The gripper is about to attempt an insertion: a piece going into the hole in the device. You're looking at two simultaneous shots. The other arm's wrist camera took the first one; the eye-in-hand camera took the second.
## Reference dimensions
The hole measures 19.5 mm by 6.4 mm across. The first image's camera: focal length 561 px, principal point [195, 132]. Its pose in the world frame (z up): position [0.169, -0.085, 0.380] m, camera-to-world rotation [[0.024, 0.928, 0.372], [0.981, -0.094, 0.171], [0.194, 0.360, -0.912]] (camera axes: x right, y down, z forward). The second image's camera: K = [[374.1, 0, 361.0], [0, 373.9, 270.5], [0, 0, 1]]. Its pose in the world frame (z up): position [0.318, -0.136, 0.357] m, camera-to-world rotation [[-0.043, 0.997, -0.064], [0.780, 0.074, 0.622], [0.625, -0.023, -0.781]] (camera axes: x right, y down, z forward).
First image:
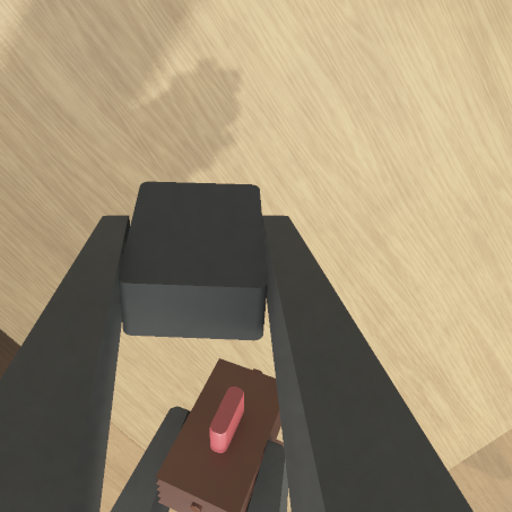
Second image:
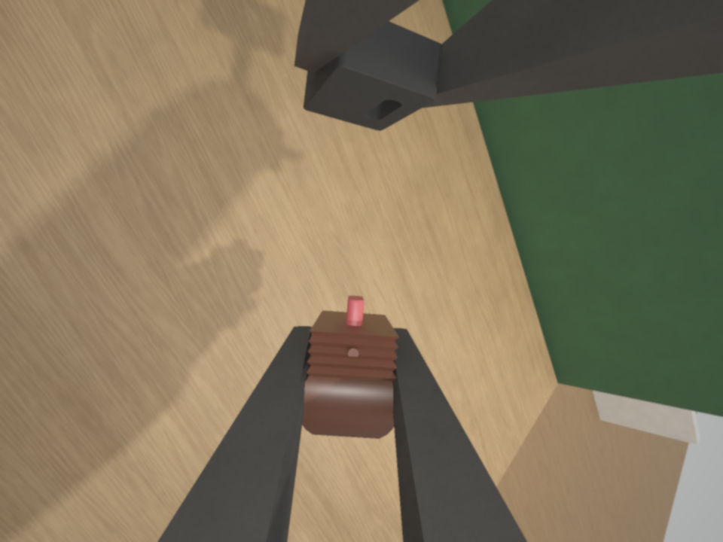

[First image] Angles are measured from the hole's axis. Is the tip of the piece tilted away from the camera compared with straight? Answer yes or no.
yes

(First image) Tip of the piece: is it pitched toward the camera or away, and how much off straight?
Away, 2°

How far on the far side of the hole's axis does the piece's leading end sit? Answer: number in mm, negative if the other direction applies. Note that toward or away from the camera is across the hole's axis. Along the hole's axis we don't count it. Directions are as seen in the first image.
9.0

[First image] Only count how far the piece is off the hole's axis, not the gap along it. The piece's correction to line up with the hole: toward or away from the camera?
Toward

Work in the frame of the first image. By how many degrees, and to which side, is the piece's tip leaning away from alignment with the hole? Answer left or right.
2 degrees, left

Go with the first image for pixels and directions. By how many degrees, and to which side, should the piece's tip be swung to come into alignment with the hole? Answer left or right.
2 degrees, right

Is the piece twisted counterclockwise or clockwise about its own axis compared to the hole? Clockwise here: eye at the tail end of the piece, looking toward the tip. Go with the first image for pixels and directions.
counterclockwise

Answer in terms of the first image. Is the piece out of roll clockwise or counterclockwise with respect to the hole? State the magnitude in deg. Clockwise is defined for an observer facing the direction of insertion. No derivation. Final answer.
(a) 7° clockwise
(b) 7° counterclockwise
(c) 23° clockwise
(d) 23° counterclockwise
d

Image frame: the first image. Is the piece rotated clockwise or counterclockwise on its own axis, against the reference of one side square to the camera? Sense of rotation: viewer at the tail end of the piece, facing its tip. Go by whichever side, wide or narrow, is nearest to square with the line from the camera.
counterclockwise
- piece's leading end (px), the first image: [227, 409]
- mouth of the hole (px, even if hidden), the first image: [223, 278]
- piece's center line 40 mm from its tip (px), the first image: [228, 484]
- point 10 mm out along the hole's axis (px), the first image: [222, 307]
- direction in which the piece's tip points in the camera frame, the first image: [-0.04, -0.89, -0.45]
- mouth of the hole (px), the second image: [382, 110]
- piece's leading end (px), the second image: [355, 297]
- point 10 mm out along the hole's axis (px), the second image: [378, 140]
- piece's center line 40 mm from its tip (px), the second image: [347, 406]
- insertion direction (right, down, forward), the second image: [0.12, -0.99, -0.04]
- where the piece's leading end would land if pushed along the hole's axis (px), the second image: [377, 120]
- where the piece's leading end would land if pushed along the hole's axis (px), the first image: [234, 255]
